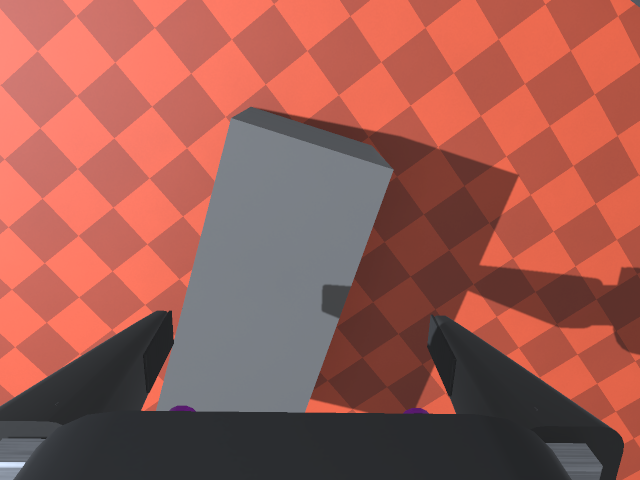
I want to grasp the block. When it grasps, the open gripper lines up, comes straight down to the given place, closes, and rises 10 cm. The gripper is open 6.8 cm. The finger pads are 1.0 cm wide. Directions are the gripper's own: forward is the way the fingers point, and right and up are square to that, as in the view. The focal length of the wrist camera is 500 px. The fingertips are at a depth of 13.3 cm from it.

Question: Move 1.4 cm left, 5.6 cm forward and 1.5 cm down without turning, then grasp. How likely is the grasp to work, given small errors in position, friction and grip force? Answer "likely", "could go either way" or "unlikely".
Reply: likely

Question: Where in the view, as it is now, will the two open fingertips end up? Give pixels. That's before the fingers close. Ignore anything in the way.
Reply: [176, 291] and [354, 294]

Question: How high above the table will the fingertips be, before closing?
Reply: 3.9 cm

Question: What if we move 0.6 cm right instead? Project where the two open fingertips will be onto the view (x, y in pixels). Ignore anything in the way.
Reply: [195, 327] and [450, 331]

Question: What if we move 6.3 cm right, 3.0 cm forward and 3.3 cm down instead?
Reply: [384, 374] and [578, 377]

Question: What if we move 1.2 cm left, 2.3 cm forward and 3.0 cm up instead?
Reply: [145, 195] and [379, 200]

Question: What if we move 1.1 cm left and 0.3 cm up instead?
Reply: [131, 315] and [390, 319]

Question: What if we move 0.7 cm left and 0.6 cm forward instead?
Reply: [151, 316] and [397, 320]

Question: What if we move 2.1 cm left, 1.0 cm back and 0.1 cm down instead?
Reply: [78, 349] and [354, 353]

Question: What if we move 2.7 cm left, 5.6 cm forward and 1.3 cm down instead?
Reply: [140, 284] and [320, 287]

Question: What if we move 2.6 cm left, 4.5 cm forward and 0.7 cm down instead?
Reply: [131, 281] and [324, 285]
